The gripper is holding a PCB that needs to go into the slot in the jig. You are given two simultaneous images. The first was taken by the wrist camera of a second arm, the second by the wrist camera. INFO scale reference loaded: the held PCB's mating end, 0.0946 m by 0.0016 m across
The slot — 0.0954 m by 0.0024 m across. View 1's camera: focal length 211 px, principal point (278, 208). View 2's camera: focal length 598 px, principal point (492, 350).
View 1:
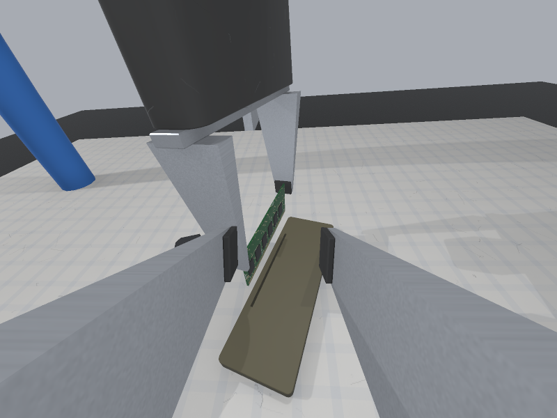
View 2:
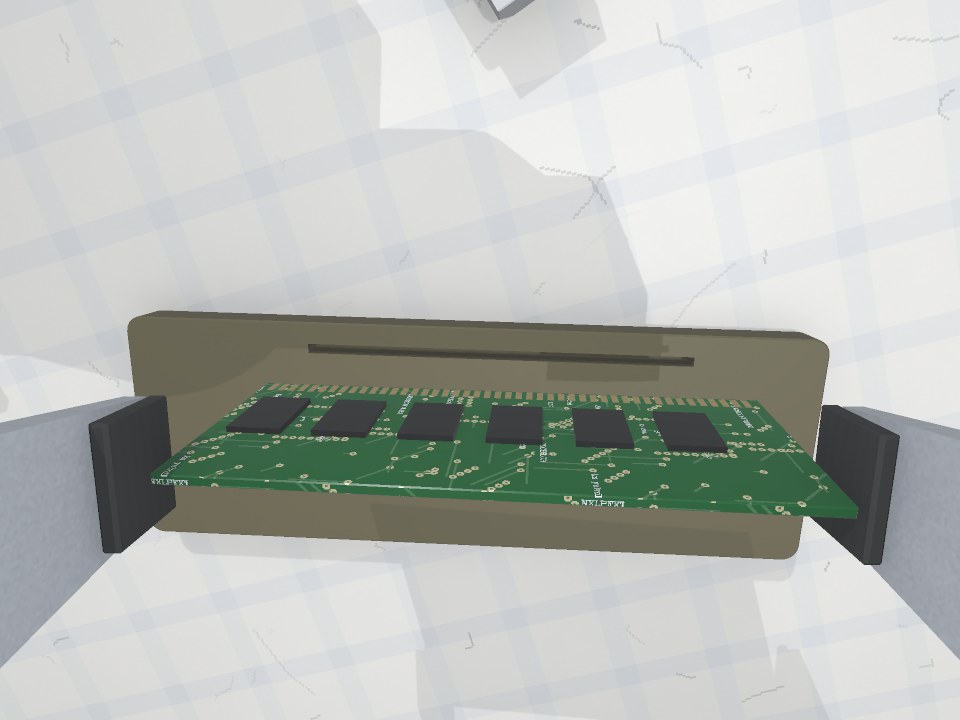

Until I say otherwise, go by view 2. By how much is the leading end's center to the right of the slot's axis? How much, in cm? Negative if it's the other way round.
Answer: 0.2

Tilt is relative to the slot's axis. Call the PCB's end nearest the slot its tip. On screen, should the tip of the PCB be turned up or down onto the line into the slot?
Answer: down

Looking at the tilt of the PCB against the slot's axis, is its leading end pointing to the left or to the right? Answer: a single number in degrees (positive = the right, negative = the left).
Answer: 2

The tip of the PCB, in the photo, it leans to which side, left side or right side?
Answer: right

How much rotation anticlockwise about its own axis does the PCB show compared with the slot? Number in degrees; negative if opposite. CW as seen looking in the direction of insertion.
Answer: 1

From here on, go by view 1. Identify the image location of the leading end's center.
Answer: (269, 242)

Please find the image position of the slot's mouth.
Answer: (271, 264)

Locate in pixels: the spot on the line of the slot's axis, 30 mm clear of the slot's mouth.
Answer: (268, 245)

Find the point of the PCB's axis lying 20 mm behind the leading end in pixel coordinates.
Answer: (267, 228)

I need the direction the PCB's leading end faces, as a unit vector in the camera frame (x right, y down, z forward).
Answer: [0.03, 0.74, 0.67]

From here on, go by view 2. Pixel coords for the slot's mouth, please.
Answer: (499, 355)

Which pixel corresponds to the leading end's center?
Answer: (505, 395)

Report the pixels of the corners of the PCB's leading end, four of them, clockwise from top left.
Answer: (280, 383), (743, 399), (742, 407), (281, 390)

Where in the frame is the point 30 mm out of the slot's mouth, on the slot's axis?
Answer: (494, 391)

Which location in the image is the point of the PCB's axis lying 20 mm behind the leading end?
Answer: (498, 438)

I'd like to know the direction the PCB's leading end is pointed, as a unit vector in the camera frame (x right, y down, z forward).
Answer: [0.08, -0.28, 0.96]

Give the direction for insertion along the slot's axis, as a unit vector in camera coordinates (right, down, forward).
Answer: [0.04, -0.23, 0.97]

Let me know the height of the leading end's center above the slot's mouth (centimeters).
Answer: 3.2

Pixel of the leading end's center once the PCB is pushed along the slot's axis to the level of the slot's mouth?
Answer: (507, 355)

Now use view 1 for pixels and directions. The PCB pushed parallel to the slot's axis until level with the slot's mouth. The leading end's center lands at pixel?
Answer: (271, 263)
